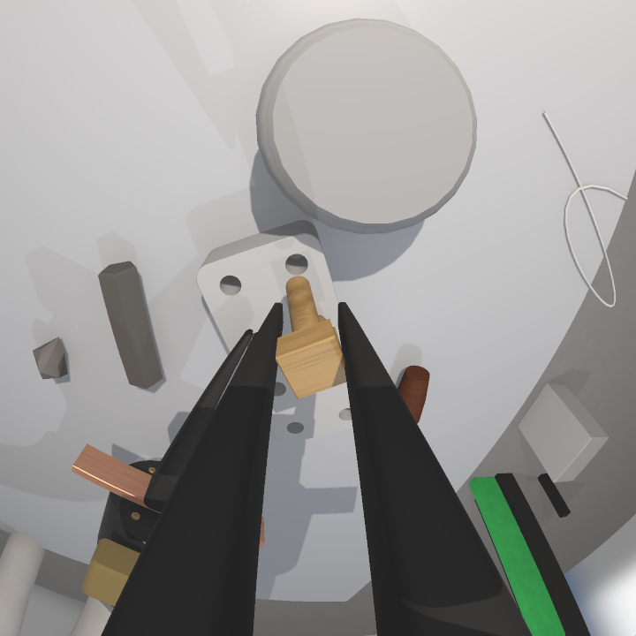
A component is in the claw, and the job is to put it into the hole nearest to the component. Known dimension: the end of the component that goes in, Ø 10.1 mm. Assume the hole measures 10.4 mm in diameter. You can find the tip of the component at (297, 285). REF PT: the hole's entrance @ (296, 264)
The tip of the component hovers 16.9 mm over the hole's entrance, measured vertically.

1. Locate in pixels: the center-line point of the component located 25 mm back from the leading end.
(303, 316)
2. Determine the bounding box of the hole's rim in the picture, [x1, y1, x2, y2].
[285, 253, 308, 275]
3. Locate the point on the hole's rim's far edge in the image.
(297, 275)
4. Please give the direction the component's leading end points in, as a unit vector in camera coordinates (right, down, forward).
[-0.14, -0.51, 0.85]
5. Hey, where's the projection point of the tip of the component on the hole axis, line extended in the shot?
(297, 278)
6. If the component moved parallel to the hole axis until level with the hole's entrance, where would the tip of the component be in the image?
(296, 270)
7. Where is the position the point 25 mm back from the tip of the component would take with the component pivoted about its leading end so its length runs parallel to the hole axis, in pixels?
(299, 313)
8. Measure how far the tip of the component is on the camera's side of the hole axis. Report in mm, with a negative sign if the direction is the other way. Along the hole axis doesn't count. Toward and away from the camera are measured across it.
-3
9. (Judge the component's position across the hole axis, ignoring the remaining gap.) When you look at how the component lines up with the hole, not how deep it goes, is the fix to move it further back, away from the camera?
No
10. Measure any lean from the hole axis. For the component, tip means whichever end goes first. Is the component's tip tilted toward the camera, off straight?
Yes.
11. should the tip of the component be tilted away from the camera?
yes
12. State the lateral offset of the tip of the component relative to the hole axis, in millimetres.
3
